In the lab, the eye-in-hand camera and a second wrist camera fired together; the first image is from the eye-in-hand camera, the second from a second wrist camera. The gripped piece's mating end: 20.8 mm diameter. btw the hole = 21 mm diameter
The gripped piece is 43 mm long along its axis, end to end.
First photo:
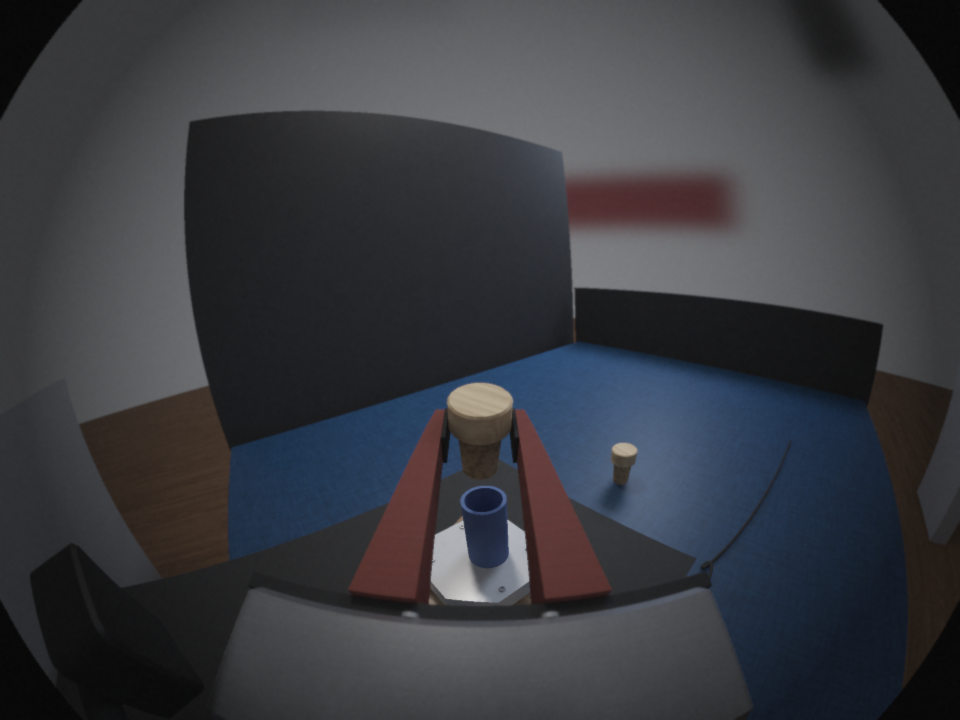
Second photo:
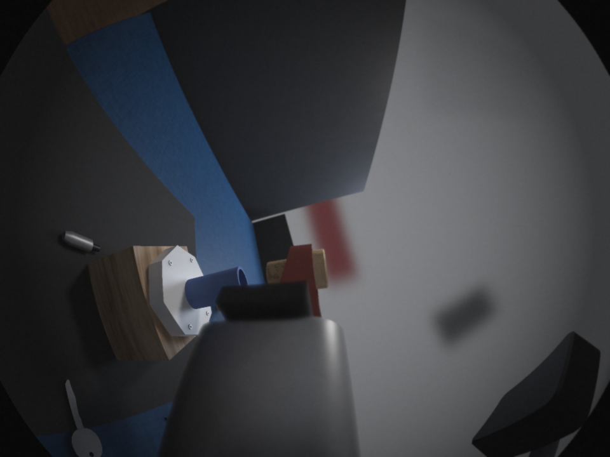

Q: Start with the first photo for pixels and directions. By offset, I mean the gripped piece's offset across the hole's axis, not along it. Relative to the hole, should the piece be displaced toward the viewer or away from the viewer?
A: Toward the viewer

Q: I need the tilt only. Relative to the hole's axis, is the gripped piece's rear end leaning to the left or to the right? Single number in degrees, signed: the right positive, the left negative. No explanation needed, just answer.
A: 4

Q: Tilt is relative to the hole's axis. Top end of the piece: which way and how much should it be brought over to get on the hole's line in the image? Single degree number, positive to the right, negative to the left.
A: -4°

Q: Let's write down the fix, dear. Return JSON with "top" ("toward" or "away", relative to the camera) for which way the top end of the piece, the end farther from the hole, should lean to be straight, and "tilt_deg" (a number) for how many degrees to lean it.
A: {"top": "away", "tilt_deg": 11}

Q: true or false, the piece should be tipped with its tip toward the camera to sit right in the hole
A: true
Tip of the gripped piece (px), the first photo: (480, 467)
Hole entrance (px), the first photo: (483, 499)
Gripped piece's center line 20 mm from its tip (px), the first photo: (480, 437)
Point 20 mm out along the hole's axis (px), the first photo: (480, 470)
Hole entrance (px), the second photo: (243, 282)
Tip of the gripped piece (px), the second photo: (269, 274)
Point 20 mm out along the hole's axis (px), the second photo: (268, 275)
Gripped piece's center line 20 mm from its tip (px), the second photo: (295, 271)
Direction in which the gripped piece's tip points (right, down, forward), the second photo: [-0.99, 0.12, 0.06]
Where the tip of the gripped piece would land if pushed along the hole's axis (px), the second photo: (243, 280)
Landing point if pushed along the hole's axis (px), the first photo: (482, 497)
